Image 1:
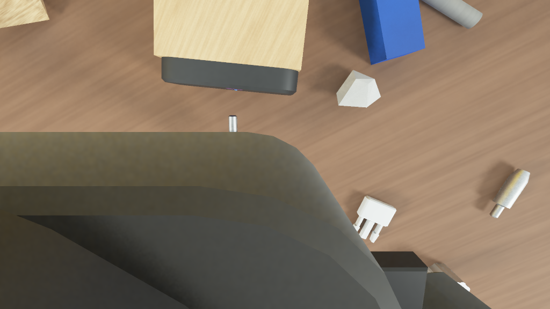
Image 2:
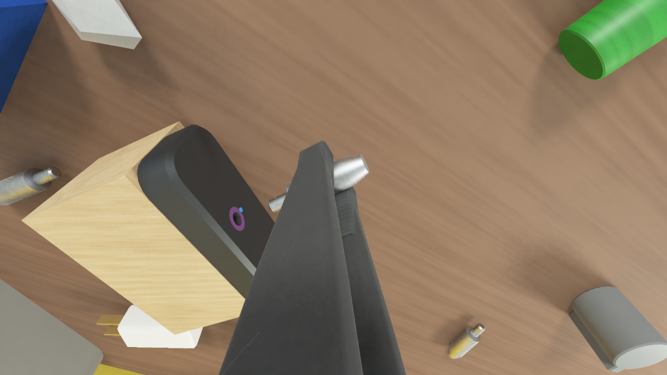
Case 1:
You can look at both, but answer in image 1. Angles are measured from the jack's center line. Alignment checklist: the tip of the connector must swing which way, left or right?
right
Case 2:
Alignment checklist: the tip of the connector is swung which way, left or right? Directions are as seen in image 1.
left
